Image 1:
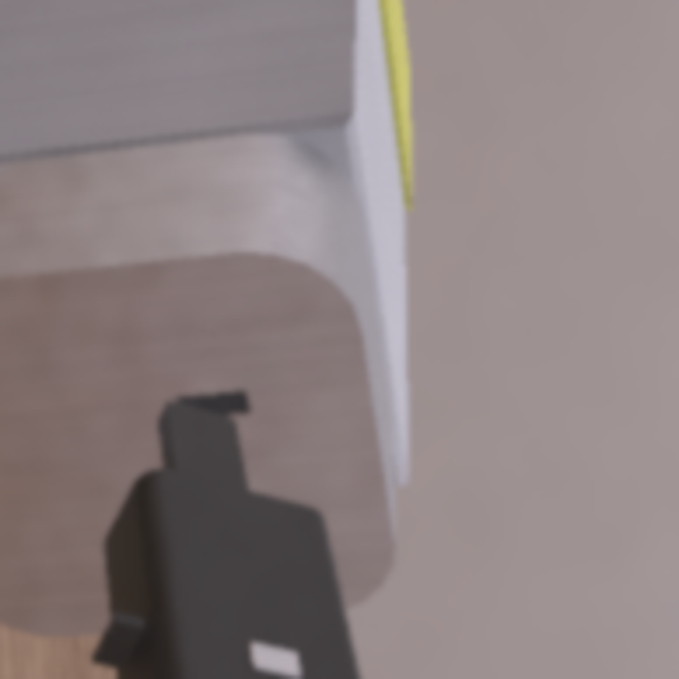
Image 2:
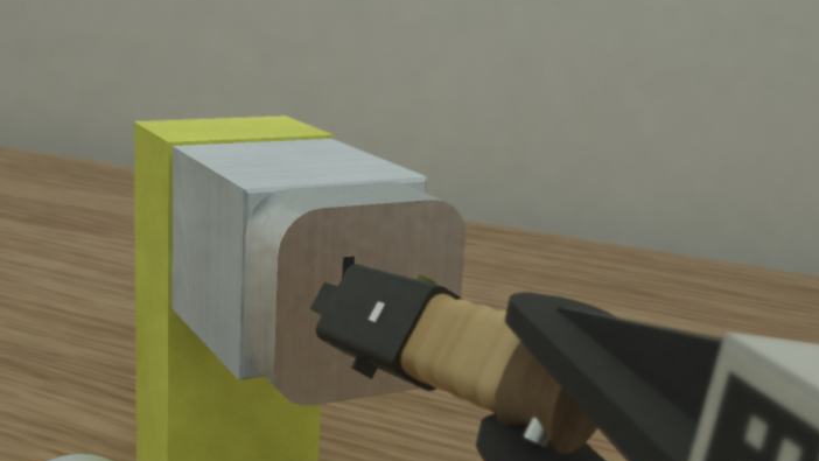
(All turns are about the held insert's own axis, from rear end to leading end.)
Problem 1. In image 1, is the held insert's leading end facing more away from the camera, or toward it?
away
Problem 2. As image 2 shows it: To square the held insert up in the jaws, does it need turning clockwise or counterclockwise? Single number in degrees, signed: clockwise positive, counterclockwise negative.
-25
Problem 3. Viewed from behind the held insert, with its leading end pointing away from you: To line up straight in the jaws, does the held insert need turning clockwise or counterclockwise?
counterclockwise
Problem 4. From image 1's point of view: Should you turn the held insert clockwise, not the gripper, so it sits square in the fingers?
no
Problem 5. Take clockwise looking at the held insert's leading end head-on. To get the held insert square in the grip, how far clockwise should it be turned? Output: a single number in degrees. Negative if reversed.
25
